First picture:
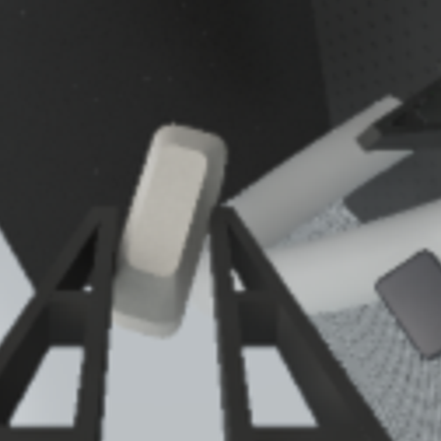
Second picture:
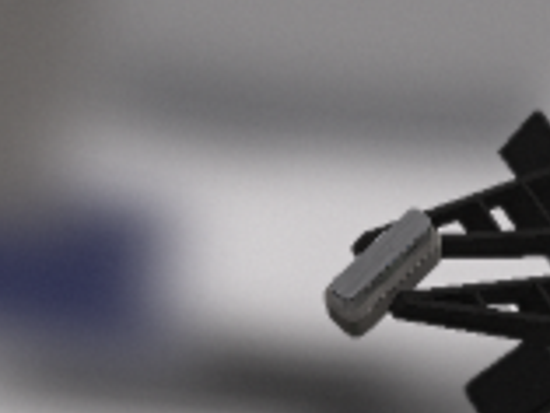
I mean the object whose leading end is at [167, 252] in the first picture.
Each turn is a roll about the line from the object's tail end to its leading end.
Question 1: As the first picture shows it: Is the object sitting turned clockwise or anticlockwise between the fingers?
clockwise

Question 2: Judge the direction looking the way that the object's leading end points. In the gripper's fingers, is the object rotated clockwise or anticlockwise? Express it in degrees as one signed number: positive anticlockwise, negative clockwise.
-16.3

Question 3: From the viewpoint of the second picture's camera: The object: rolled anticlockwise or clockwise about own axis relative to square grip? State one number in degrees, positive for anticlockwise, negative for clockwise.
16.3
